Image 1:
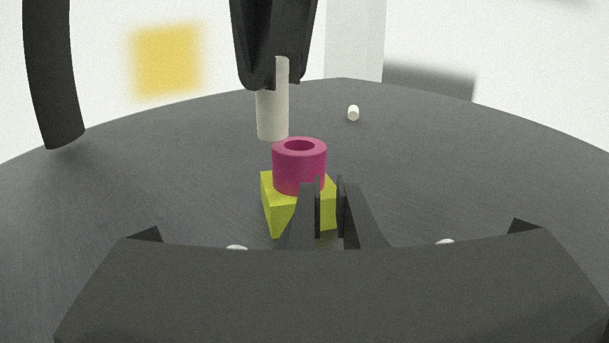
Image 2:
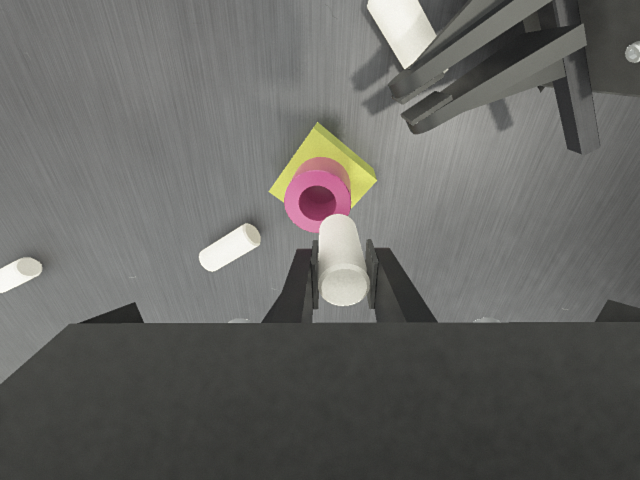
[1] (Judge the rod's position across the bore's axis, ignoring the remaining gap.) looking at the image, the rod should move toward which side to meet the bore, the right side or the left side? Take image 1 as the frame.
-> the right side
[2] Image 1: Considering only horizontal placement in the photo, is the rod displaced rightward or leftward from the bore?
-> It's displaced leftward.
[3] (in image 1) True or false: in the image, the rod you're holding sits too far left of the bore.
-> True
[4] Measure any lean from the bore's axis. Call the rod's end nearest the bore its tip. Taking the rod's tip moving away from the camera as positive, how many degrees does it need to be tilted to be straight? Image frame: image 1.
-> -5.1°
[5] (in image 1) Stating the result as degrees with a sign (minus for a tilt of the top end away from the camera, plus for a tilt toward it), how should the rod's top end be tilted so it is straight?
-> -5.1°
